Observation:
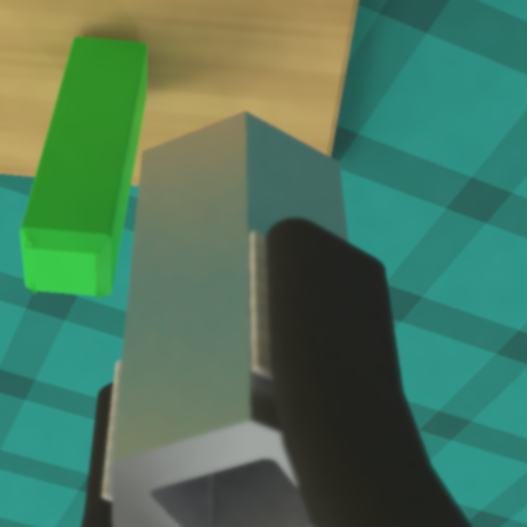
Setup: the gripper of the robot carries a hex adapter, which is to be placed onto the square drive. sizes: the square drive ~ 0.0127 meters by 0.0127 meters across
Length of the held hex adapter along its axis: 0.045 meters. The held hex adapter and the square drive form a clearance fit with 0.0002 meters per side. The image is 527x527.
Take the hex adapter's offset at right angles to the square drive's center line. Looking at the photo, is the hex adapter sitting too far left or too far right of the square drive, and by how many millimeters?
Too far right, 21 mm
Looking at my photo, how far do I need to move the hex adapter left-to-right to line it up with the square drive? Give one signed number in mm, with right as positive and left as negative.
-21 mm
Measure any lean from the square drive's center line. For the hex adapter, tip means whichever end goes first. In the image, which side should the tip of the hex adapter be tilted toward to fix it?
Right
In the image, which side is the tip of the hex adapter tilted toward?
Left
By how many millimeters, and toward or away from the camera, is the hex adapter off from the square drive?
21 mm toward the camera.
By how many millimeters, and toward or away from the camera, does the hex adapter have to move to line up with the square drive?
21 mm away from the camera.
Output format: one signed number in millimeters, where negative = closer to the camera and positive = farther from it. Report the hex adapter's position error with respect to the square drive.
-21
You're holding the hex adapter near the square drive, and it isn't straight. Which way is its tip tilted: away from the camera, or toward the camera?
away
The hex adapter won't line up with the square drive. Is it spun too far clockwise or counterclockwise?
It's spun 30° too far counterclockwise.
